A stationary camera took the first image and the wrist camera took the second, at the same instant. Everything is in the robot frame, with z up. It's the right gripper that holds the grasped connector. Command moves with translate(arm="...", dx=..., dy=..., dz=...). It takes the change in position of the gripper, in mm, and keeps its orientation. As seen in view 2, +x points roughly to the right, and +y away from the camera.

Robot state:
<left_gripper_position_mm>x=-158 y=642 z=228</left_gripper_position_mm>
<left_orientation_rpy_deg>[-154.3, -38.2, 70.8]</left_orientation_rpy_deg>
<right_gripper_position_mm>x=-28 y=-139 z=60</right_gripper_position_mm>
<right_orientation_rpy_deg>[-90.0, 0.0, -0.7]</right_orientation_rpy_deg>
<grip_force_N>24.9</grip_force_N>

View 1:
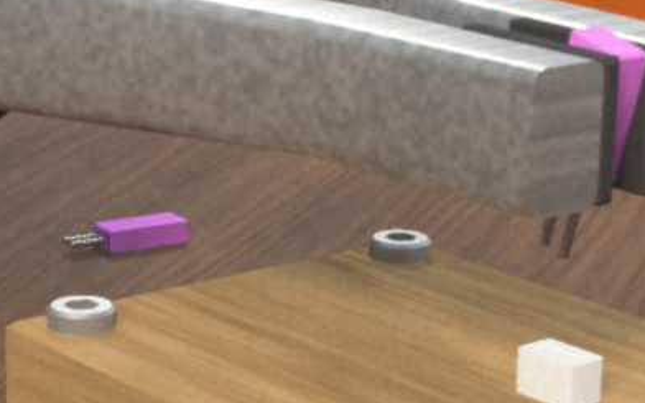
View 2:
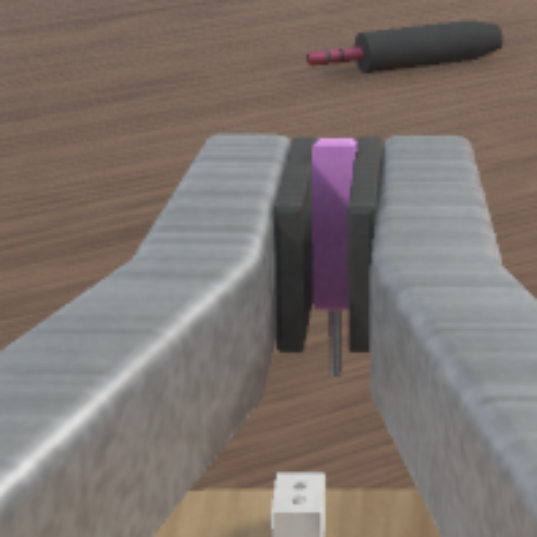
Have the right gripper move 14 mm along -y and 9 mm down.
translate(arm="right", dx=0, dy=-14, dz=-9)
